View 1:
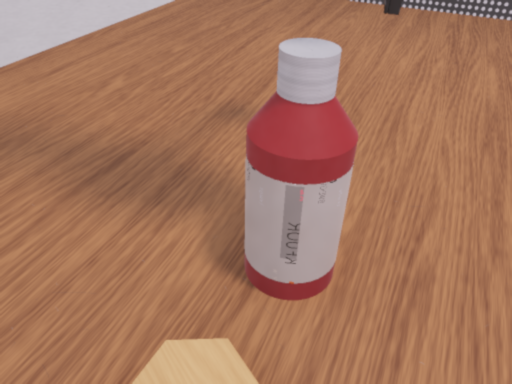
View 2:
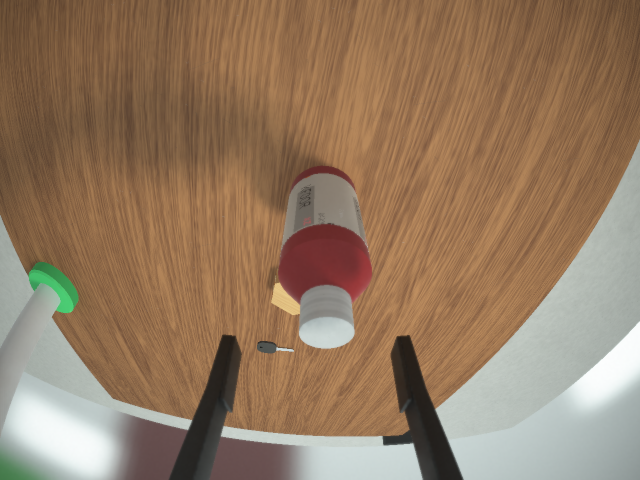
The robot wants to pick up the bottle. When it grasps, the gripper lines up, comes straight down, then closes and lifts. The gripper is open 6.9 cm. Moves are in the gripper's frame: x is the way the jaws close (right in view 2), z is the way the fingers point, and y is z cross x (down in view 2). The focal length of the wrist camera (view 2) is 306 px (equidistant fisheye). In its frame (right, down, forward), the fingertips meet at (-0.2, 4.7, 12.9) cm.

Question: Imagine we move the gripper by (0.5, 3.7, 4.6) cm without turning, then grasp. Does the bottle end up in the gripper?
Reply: No
